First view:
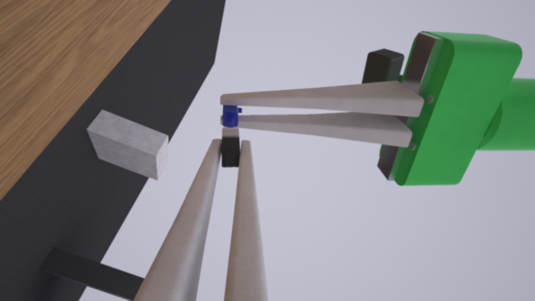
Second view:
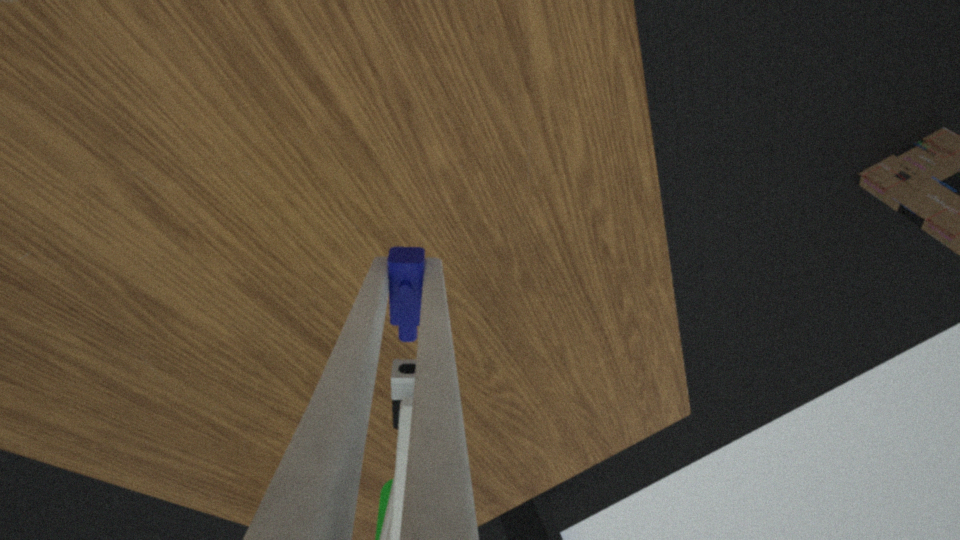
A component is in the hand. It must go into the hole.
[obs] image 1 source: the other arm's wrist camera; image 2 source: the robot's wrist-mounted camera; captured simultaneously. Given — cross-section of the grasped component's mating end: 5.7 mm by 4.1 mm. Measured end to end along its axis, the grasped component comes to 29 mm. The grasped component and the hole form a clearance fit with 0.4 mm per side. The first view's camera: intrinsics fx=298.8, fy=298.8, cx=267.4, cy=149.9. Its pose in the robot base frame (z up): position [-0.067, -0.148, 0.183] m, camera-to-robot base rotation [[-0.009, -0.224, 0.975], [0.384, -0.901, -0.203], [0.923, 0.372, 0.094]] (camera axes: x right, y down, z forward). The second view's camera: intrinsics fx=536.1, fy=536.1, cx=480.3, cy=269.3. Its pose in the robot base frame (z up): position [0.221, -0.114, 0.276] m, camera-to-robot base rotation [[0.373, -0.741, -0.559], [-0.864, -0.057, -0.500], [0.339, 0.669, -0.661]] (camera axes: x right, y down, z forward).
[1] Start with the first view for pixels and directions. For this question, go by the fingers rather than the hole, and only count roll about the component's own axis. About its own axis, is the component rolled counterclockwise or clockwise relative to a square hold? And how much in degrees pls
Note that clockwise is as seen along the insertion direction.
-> 0 degrees
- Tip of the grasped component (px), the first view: (230, 125)
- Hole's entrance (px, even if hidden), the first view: (230, 136)
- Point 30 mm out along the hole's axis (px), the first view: (230, 113)
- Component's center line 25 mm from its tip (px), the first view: (230, 108)
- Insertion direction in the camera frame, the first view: [0.11, 0.52, -0.84]
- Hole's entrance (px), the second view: (408, 368)
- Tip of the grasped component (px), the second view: (408, 338)
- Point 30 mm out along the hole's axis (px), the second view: (407, 289)
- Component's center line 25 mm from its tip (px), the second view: (406, 267)
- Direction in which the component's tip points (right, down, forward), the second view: [-0.05, 0.86, 0.51]
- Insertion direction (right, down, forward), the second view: [-0.05, 0.86, 0.51]
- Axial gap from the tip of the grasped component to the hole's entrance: 12.2 mm
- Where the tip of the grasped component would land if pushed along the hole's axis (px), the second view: (408, 368)
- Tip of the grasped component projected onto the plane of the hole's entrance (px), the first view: (230, 136)
